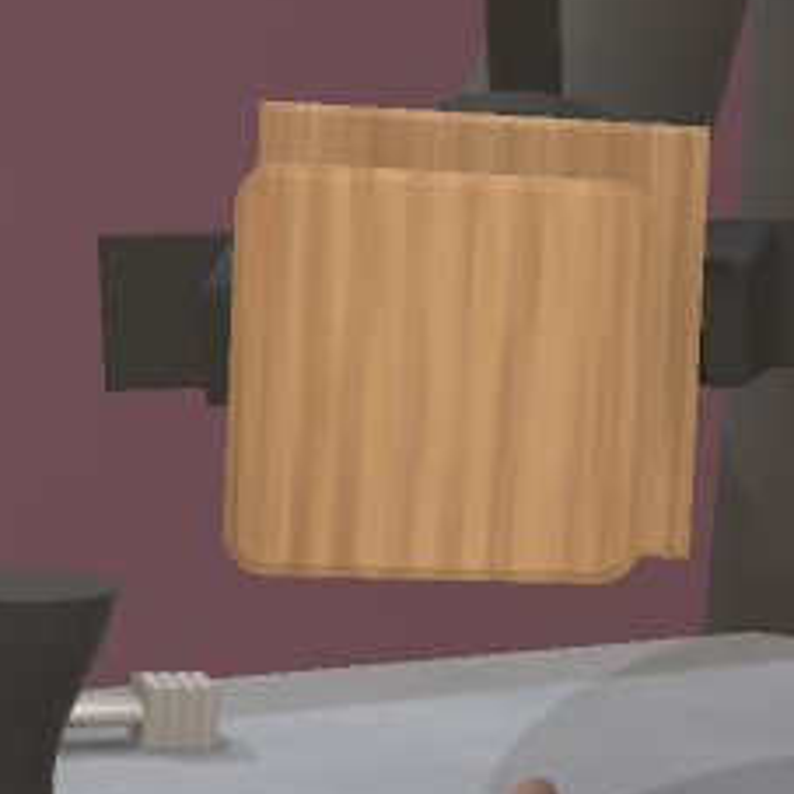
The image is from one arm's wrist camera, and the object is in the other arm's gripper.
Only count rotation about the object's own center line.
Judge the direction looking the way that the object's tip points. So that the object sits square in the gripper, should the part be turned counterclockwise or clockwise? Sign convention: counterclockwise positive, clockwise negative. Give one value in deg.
-4.4
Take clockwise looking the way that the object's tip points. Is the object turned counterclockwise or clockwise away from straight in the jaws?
Counterclockwise
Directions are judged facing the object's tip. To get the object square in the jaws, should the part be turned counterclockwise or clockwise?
Counterclockwise
